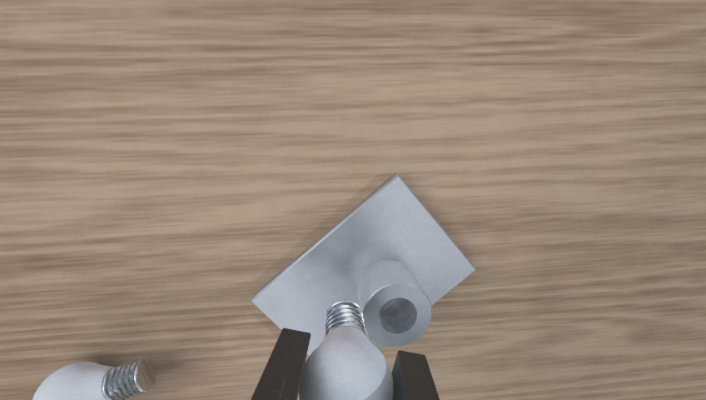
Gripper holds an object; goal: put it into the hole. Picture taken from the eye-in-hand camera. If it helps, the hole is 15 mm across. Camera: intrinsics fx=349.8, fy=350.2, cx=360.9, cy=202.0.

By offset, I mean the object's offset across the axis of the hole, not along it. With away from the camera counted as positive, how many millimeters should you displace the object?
8 mm
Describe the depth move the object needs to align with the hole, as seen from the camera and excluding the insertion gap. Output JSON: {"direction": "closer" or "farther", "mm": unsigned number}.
{"direction": "farther", "mm": 8}
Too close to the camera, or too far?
Too close.
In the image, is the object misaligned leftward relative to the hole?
Yes
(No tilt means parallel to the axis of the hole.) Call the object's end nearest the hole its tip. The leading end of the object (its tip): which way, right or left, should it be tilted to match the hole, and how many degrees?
Left, 5°
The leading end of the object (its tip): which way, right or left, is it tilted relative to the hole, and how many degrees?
Right, 5°
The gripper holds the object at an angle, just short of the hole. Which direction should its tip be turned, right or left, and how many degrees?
Left, 5 degrees
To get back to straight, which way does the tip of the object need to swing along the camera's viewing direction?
Away from the camera
